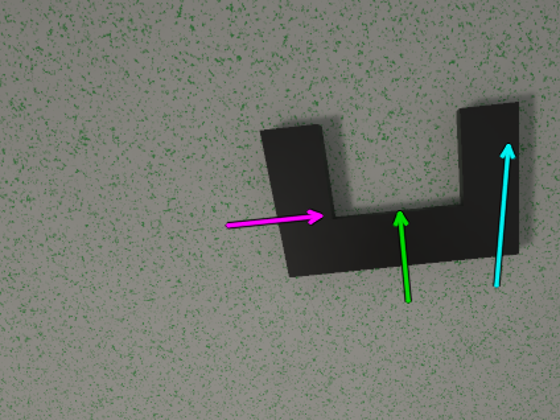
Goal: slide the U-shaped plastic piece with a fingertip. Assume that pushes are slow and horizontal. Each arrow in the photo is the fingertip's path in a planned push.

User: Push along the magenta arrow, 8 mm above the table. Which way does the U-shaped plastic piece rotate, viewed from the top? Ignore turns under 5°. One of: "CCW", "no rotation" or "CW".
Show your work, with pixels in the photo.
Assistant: The push goes from (228, 225) to (320, 215).
In the photo, it goes mostly right.
The center of mass is at (397, 209).
The push's line passes through the center of mass.
Pushing right, through the center of mass, slides it with almost no turn.
Answer: no rotation
